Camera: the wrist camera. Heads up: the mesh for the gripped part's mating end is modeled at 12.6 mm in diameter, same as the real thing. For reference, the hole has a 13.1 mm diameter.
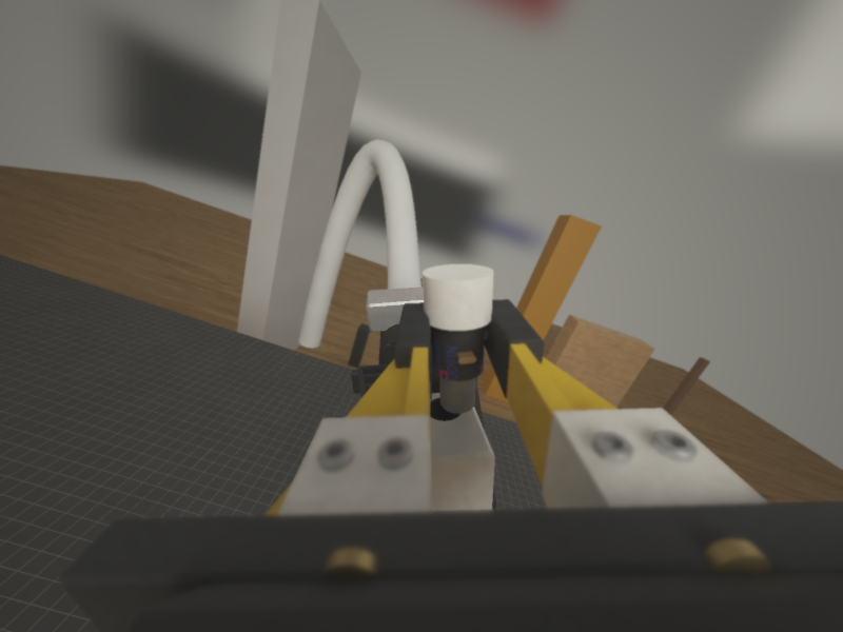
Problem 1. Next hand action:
Move the gripped part 5 mm left and 2 mm away from the camera. Then slide it straight in.
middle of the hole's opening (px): [444, 408]
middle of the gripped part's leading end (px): [457, 402]
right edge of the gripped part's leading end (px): [474, 402]
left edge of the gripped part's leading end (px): [441, 402]
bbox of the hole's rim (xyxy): [426, 397, 461, 420]
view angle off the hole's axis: 51°
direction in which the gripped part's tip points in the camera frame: [0.04, 0.93, 0.37]
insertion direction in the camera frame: [0.04, 0.93, 0.37]
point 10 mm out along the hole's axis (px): [443, 386]
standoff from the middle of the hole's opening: 5 mm
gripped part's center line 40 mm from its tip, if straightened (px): [457, 298]
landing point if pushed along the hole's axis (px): [457, 412]
